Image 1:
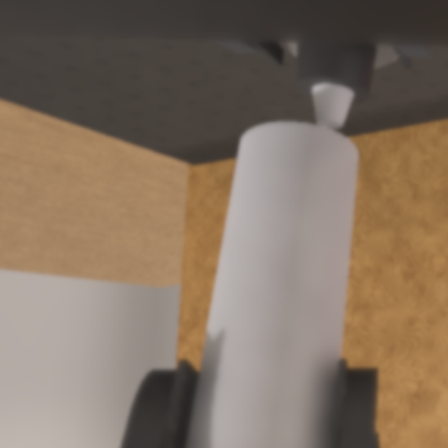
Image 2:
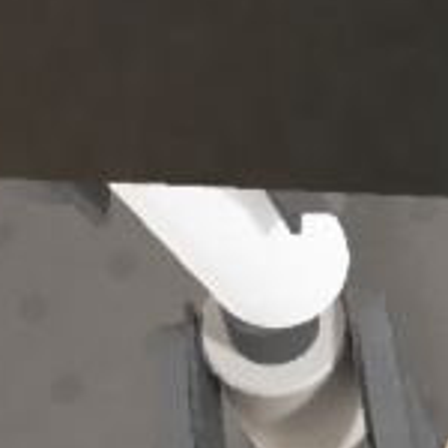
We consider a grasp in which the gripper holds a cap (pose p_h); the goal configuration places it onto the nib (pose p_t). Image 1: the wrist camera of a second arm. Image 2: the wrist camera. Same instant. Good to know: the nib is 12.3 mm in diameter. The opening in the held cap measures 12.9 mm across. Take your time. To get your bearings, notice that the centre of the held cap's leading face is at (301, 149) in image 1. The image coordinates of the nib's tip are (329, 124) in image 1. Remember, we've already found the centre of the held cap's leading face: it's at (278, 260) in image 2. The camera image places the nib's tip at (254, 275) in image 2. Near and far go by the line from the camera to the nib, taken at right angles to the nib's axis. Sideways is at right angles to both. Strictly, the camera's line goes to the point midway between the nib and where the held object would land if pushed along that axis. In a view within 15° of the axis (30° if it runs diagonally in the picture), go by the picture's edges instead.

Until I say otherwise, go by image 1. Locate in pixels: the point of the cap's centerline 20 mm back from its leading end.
(284, 274)

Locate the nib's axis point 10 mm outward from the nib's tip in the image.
(323, 186)

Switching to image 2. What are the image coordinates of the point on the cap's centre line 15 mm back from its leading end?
(249, 219)

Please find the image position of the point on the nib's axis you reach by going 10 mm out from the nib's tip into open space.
(237, 235)

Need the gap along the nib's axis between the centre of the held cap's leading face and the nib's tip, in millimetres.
4.4

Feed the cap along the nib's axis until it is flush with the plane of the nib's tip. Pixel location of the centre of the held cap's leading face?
(284, 277)

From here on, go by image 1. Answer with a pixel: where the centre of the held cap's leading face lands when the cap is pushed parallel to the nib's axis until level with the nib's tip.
(304, 122)

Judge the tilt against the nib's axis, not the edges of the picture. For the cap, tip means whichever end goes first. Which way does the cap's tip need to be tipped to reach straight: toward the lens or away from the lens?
Toward the lens, by 11°.

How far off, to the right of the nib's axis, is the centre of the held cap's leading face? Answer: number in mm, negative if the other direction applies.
-3.7

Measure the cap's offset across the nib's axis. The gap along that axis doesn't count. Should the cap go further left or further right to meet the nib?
right

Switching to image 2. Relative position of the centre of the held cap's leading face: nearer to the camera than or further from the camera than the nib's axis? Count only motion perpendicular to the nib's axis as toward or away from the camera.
nearer
